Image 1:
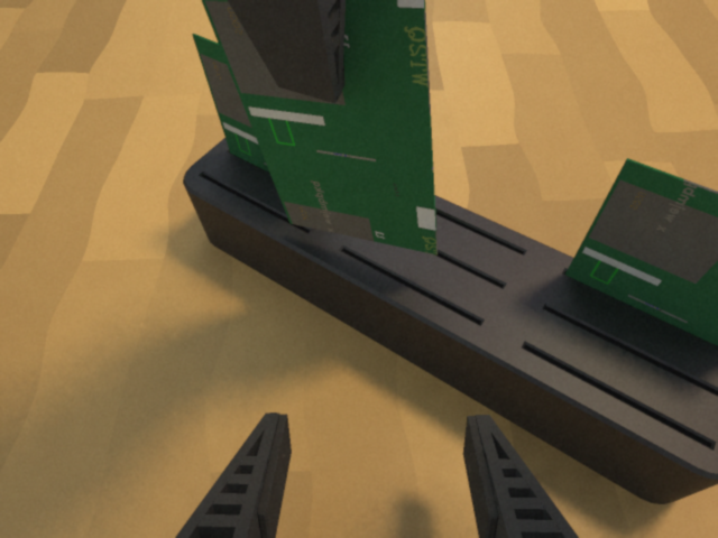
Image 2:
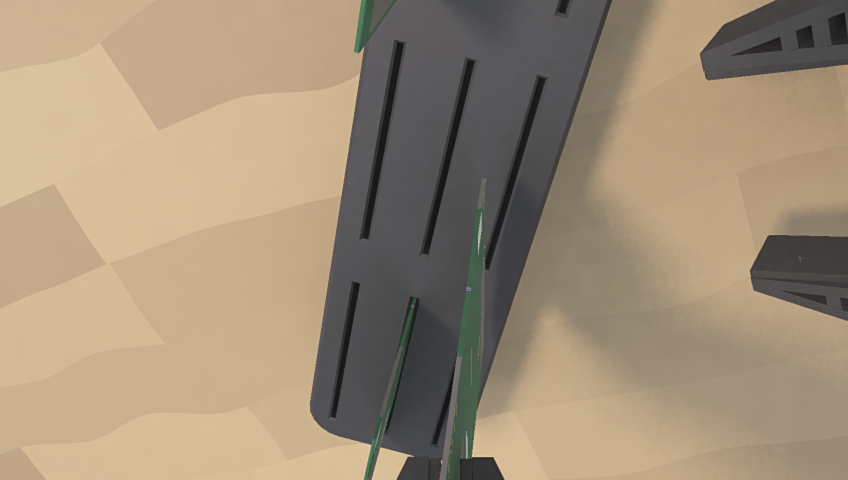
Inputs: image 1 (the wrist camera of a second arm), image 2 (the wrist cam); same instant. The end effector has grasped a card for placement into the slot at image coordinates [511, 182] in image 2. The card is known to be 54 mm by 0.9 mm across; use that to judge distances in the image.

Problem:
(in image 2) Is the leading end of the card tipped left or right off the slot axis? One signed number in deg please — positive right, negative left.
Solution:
-2
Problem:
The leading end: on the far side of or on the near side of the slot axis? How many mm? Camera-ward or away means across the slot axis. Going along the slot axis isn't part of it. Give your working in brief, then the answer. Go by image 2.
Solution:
Image 2: leading end at [483, 267], slot at [511, 182]
Image 1: leading end at [360, 237], slot at [407, 283]
Let g be the gap along the axis, d the offset away from image 2's camera, and s the offset to the right in image 2
s ≈ -3.8 mm
In image 2 it looks 21.8 mm out along the axis: 0.47 g + 0.88 d + 0.02 s = 21.8
In image 1 it looks -17.2 mm across the axis (right is positive): -0.93 d - 0.36 s = -17.2
Solving: g = 9.2 mm, d = 20.0 mm
Answer: Far side, 20.0 mm
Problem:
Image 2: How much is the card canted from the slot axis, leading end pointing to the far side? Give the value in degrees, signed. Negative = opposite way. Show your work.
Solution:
If it were straight, the card would be seen about 34° from end-on
It's seen about 41° from end-on
Its tail end leans 41 - 34 = 7° to the far side, so its leading end points to the near side
Answer: -7
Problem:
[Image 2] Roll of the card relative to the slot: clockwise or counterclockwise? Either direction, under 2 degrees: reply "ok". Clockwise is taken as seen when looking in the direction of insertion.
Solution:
Counterclockwise
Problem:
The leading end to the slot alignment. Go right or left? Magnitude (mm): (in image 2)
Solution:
Right, 3.8 mm
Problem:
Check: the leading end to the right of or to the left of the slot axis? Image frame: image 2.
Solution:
Left
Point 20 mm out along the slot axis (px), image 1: [410, 247]
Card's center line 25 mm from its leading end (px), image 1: [347, 185]
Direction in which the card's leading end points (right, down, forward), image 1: [0.15, 0.58, 0.80]
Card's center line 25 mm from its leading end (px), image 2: [474, 340]
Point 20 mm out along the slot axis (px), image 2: [506, 224]
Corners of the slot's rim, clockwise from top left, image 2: [538, 80], [545, 82], [489, 269], [483, 268]
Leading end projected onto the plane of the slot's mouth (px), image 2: [486, 247]
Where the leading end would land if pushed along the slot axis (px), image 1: [361, 254]
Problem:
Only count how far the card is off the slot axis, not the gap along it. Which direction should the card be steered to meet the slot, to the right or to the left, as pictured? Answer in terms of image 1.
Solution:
It should be steered to the right.
